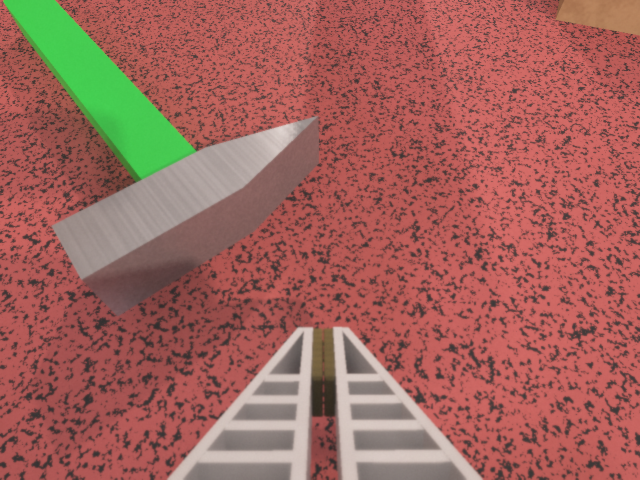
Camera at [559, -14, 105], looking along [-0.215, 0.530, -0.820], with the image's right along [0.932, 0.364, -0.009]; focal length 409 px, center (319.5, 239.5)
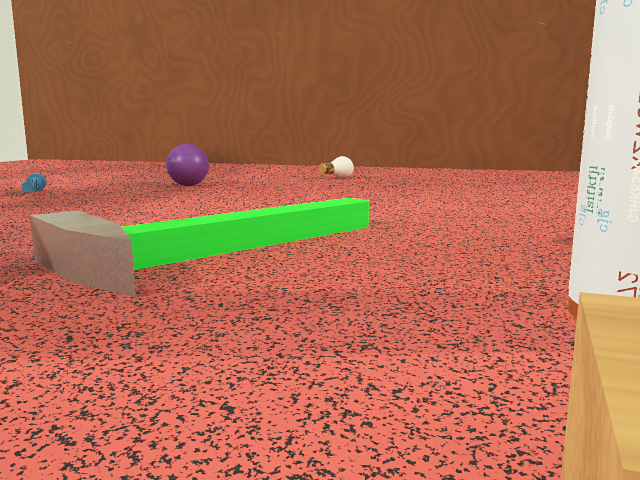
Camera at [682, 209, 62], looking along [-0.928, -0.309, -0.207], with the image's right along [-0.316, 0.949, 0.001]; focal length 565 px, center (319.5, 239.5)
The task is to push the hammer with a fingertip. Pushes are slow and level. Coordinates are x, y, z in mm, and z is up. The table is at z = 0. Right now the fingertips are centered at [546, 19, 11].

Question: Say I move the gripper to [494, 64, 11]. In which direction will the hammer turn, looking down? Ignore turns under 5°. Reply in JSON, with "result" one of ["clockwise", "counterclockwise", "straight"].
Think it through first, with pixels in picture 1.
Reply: The push goes from [323, 344] to [221, 162].
In picture 1, it goes mostly up.
The center of mass is at [178, 193].
The push's line passes right of the center of mass.
Pushing up, right of the center of mass, turns it counterclockwise.
Answer: {"result": "counterclockwise"}
